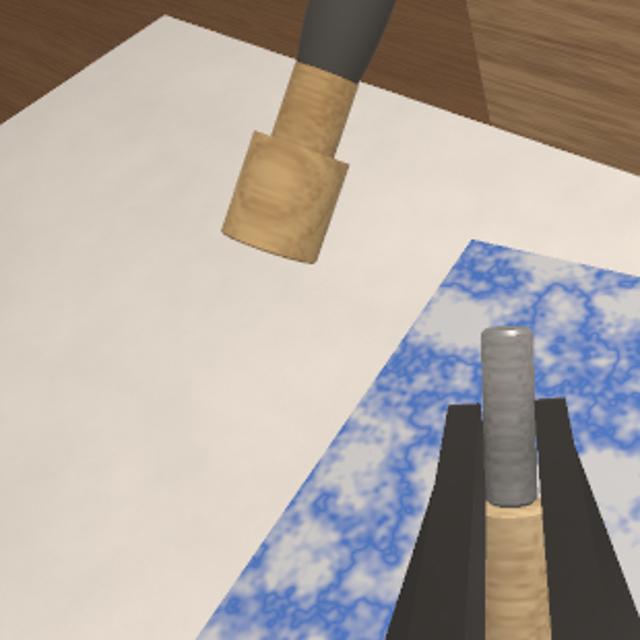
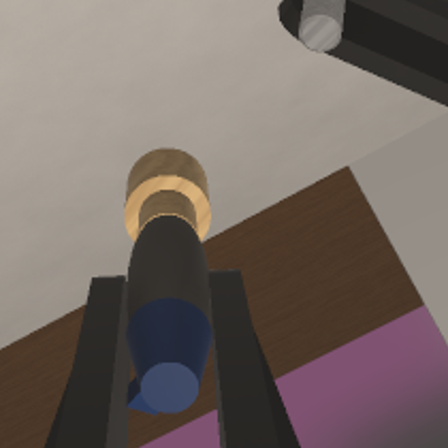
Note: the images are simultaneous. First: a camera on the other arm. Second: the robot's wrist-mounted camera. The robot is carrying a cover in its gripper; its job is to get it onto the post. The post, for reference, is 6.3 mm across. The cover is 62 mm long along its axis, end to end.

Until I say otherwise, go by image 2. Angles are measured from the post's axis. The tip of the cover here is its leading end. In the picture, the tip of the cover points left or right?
left
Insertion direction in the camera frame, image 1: [0.03, 1.00, 0.07]
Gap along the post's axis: 10.2 mm
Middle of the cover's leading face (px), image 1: [268, 248]
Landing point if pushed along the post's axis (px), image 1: [272, 328]
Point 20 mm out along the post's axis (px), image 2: [309, 111]
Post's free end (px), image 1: [506, 328]
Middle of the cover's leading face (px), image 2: [167, 185]
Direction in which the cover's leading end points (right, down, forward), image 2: [0.01, -0.36, 0.93]

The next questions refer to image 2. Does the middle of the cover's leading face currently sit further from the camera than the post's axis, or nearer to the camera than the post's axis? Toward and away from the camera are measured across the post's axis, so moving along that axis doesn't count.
Further

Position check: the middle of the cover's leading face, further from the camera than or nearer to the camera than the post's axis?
Further
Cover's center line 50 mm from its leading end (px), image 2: [169, 332]
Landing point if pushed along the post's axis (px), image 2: [178, 147]
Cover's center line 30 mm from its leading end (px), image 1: [345, 20]
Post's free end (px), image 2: [319, 35]

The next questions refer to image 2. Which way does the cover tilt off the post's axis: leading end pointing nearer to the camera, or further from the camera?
Further

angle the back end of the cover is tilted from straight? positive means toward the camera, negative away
+20°
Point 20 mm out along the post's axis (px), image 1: [502, 158]

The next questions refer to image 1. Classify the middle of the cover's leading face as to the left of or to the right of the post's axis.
Left
